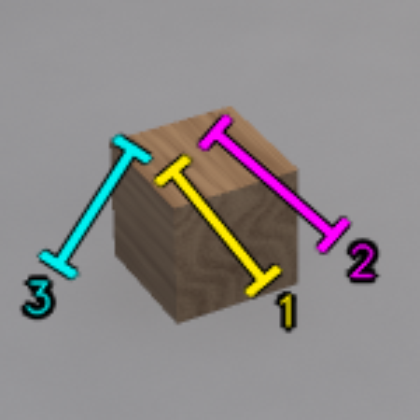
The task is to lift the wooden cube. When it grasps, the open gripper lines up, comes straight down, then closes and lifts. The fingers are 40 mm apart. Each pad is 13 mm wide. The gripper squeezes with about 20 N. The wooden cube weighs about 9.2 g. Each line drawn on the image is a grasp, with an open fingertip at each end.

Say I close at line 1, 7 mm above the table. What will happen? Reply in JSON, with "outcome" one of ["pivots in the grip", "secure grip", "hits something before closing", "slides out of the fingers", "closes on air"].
{"outcome": "secure grip"}
